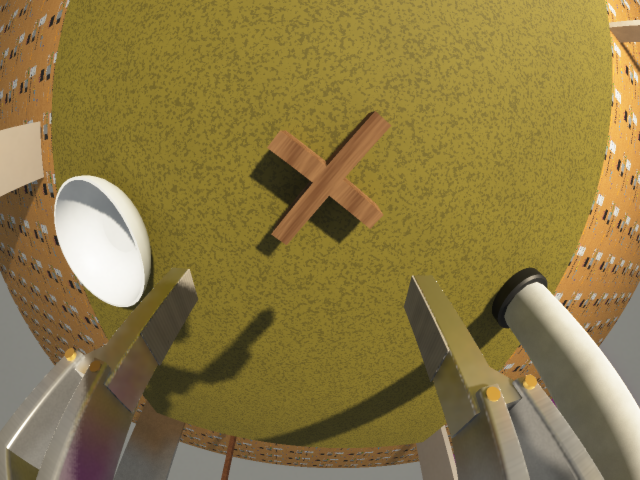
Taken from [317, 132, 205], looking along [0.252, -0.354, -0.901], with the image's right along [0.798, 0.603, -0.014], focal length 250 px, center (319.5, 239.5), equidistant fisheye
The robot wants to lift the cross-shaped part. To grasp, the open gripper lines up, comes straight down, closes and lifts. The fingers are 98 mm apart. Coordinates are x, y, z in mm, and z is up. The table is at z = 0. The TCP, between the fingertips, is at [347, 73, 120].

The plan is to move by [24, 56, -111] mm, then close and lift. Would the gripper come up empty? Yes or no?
Yes
